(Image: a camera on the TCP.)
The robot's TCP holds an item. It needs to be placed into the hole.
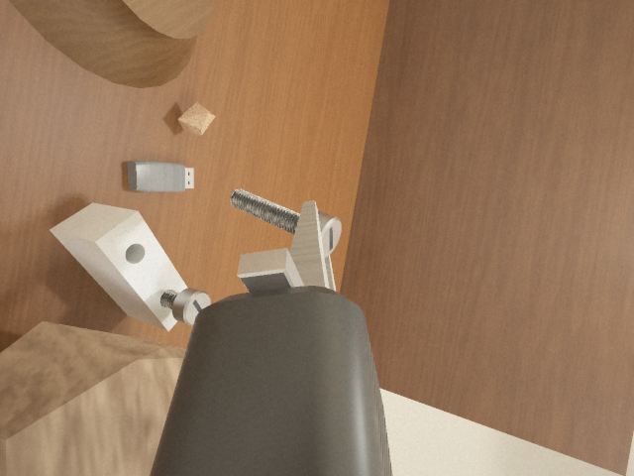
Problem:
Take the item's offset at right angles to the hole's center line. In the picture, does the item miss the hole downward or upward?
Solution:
It misses upward in the picture.

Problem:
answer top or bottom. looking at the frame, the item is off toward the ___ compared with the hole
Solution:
top

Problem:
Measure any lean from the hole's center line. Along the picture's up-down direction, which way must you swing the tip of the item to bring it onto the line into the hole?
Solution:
Downward

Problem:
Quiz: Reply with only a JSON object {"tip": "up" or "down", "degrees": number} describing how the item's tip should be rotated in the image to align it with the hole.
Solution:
{"tip": "down", "degrees": 13.1}

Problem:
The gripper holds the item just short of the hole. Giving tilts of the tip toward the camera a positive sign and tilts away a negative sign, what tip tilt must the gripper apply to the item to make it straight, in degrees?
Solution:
+2.4°

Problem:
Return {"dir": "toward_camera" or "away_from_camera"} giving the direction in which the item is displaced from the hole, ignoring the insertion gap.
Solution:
{"dir": "away_from_camera"}

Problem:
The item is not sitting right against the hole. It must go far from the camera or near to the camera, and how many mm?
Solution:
Near to the camera, by 19.2 mm.

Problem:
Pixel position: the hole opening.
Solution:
(135, 253)

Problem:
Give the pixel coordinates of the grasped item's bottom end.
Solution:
(236, 197)

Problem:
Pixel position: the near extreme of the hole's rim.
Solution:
(125, 253)

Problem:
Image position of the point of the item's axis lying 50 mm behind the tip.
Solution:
(317, 233)

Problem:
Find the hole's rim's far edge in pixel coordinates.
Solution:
(144, 254)

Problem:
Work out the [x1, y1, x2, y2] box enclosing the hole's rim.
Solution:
[125, 243, 145, 263]

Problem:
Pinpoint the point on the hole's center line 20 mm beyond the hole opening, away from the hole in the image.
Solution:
(163, 261)

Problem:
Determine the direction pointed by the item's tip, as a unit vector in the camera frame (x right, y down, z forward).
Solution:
[-0.82, -0.37, 0.44]

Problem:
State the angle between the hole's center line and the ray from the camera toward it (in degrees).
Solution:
36.8 degrees

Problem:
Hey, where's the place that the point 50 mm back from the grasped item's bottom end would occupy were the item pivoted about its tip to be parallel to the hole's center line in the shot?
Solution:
(327, 209)

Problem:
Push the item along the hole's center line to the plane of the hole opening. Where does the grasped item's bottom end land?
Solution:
(181, 190)
